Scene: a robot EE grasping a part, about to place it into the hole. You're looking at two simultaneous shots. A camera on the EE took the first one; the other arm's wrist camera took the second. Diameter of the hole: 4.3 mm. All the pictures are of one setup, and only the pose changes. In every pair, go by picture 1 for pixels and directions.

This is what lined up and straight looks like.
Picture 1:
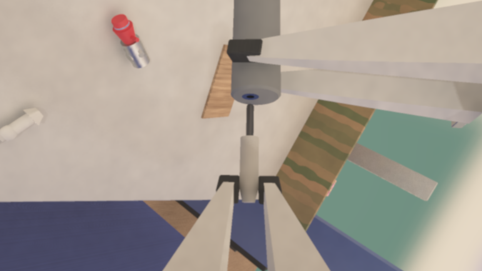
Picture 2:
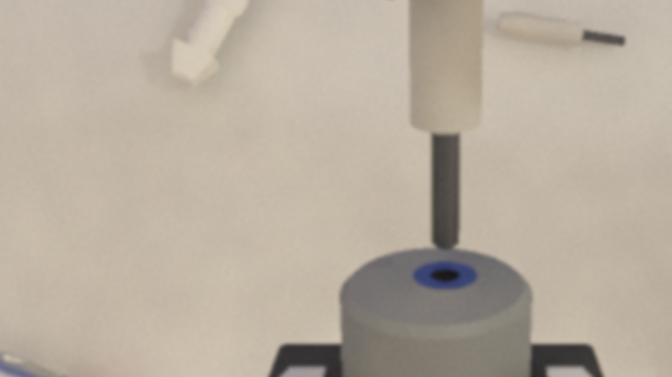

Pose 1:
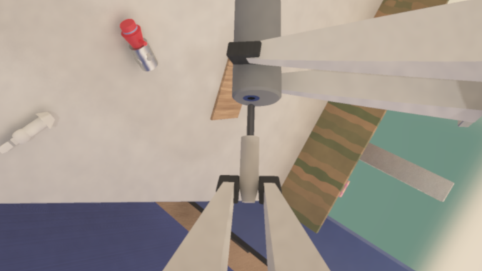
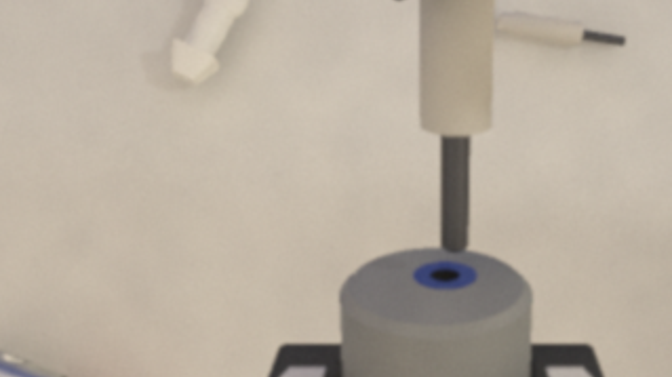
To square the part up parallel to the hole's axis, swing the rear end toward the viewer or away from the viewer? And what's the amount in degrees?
0 deg

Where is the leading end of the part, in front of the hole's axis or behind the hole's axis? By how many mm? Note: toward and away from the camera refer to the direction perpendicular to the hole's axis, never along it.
in front, 1.3 mm
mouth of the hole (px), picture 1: x=251, y=98
